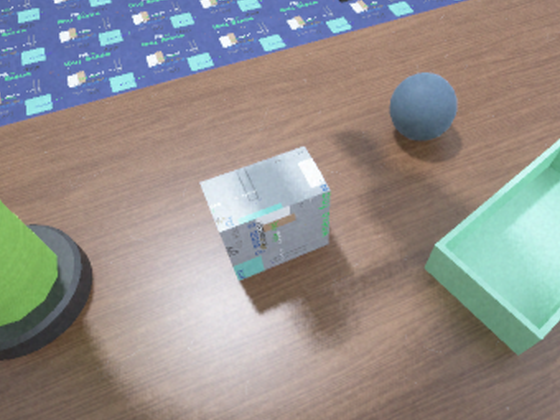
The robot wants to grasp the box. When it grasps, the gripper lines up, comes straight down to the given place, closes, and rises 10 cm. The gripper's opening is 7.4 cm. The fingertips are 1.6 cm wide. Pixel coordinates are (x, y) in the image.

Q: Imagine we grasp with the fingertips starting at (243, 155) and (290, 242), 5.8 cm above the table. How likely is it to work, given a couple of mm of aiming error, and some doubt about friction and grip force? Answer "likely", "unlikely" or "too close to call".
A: likely
